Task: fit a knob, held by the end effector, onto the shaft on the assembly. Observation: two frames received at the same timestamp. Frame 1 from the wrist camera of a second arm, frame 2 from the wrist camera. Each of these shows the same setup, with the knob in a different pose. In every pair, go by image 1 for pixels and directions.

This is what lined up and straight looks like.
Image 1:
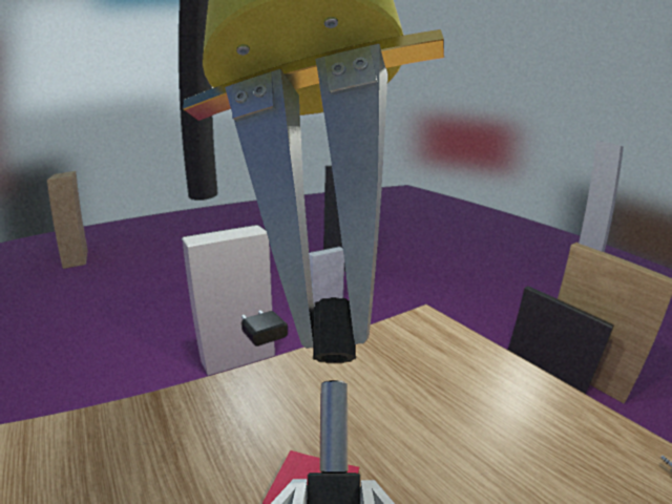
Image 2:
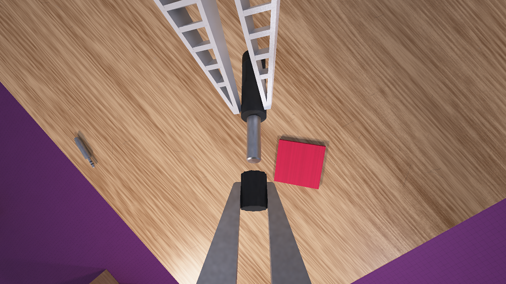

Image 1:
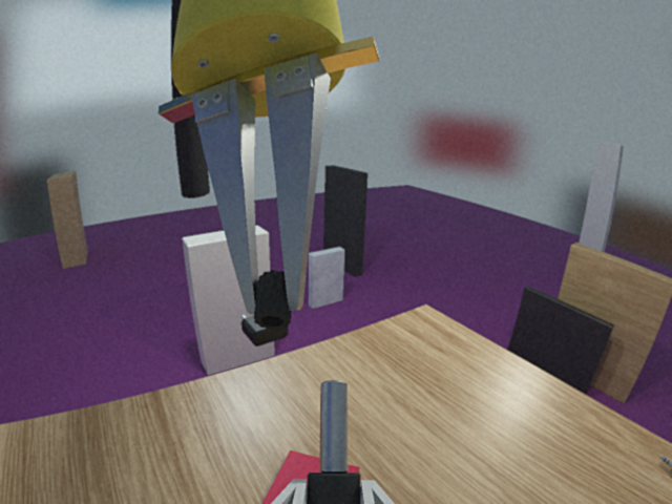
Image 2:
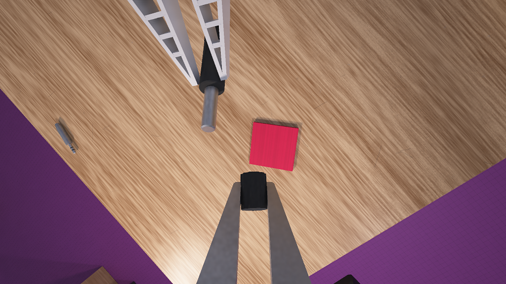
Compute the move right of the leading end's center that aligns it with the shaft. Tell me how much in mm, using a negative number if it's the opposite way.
22.2
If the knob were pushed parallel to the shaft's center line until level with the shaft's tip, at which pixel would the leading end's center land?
[267, 388]
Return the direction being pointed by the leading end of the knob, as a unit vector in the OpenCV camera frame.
[0.00, 0.79, -0.61]
